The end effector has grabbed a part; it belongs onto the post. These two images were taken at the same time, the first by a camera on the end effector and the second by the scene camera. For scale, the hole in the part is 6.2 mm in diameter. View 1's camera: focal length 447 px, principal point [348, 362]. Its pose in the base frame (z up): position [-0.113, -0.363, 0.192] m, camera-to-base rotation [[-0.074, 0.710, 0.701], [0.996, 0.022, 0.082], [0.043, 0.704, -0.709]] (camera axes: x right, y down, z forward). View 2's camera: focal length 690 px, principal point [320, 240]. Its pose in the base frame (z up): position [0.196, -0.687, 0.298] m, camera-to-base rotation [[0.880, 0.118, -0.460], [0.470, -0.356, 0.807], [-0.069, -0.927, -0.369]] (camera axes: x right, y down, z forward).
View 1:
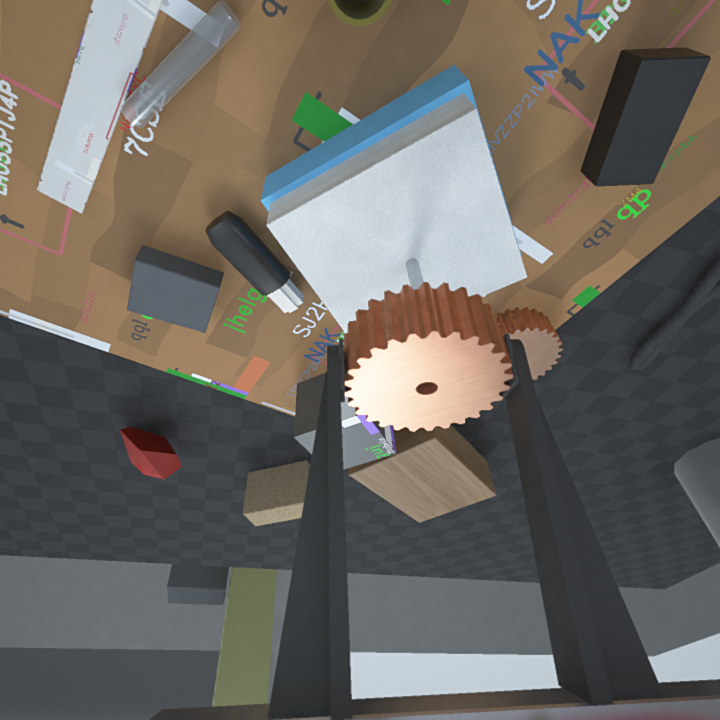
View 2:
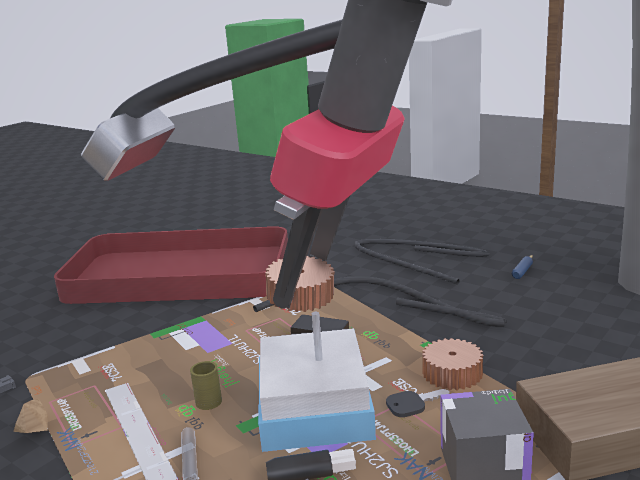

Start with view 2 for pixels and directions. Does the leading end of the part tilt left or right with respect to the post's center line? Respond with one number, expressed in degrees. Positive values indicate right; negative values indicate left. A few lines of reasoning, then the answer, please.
Leading end at [300, 294]
10 mm back along its center line: [300, 281]
If it were straight, that would be at [298, 280]
The difference has a component of 1.1 px right
At about 1.5 px/mm, that's 1.1 / 1.5 = 0.7 mm
Its tail end leans asin(0.7 / 10) = 4° that way, so its leading end points left
Answer: -4
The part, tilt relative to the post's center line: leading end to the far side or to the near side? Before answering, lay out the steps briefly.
If it were straight, the part would be seen about 64° from end-on
It's seen about 60° from end-on
Its tail end leans 64 - 60 = 4° to the near side, so its leading end points to the far side
Answer: Far side
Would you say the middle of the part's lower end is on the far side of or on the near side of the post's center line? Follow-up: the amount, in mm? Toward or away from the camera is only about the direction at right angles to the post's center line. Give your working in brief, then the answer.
View 2: leading end at [300, 294], post at [315, 313]
View 1: leading end at [419, 340], post at [427, 323]
Let g be the gap along the axis, d the offset away from view 2's camera, and s the offset to the right in view 2
s ≈ -9.3 mm
In view 2 it looks 13.7 mm out along the axis: 0.89 g + 0.46 d + 0.01 s = 13.7
In view 1 it looks -3.5 mm across the axis (right is positive): 0.99 d + 0.16 s = -3.5
Solving: g = 16.5 mm, d = -2.0 mm
Answer: Near side, 2.0 mm
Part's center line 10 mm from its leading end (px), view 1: [423, 366]
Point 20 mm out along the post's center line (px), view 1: [438, 365]
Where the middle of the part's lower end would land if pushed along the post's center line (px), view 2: [302, 315]
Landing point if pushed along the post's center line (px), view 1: [411, 306]
